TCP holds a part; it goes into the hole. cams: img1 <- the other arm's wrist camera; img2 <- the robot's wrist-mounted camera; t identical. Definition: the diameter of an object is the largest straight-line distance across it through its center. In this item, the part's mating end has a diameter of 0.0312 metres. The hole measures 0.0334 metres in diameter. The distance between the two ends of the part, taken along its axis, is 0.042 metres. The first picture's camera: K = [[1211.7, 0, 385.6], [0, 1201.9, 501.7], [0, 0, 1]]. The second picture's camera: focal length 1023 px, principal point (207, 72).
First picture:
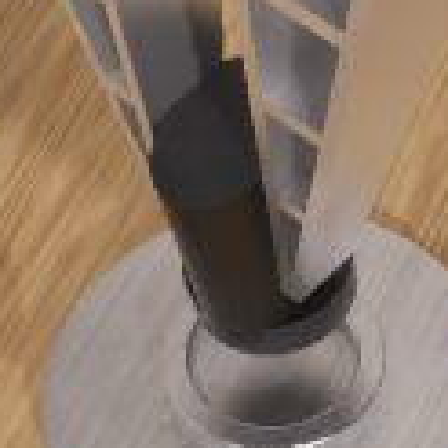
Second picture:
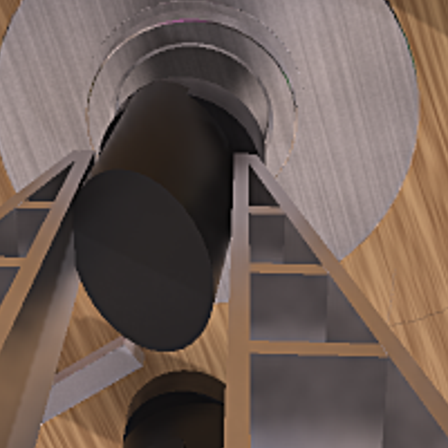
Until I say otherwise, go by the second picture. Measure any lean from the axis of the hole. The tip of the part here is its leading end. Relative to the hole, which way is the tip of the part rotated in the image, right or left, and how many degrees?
Right, 6 degrees
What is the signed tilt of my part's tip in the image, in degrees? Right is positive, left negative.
6°
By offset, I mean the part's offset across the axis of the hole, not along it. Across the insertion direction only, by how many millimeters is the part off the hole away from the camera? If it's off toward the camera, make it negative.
-2.3 mm
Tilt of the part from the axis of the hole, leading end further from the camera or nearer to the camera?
nearer
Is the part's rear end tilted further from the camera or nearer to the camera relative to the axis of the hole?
further
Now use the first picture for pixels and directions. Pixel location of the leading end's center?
(276, 291)
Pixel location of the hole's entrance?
(273, 352)
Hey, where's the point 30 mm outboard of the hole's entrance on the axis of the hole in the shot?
(263, 263)
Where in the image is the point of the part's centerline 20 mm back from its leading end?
(256, 221)
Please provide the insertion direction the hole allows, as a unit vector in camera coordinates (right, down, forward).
[-0.02, 0.42, 0.91]
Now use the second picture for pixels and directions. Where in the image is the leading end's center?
(187, 147)
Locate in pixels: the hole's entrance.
(191, 121)
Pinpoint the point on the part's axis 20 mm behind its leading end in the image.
(168, 196)
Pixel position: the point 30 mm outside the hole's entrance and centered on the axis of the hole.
(182, 181)
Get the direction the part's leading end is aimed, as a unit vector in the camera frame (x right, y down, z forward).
[0.15, -0.37, 0.92]
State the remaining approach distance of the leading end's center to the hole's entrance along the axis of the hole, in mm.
19.3 mm
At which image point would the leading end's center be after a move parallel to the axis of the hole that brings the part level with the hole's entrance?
(192, 111)
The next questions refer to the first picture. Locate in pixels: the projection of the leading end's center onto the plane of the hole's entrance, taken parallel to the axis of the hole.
(282, 346)
